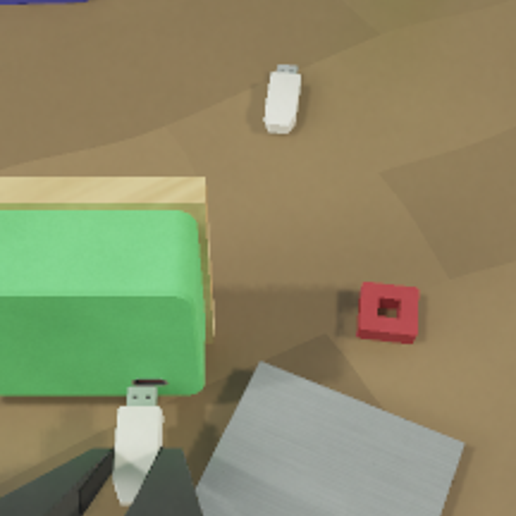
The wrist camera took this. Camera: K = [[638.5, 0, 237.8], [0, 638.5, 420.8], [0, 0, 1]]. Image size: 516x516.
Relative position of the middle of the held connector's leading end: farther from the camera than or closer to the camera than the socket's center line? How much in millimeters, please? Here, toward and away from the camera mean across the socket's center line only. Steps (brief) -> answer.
Tip at (142, 387), socket at (149, 382)
Gap along the axis ≈ 1.4 mm
Pushed straight in, it lands at (142, 383)
Its miss has a component of 1.2 px farther from the camera
Scale that way ≈ 1.62 px/mm
Offset = 1.2 / 1.62 = 0.7 mm
Answer: Farther, 0.7 mm
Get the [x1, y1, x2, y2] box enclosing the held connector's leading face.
[127, 385, 157, 389]
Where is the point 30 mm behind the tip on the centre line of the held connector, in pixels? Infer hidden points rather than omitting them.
(135, 491)
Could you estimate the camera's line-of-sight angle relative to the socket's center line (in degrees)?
63 degrees
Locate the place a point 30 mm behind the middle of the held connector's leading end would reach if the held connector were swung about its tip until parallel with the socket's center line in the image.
(135, 491)
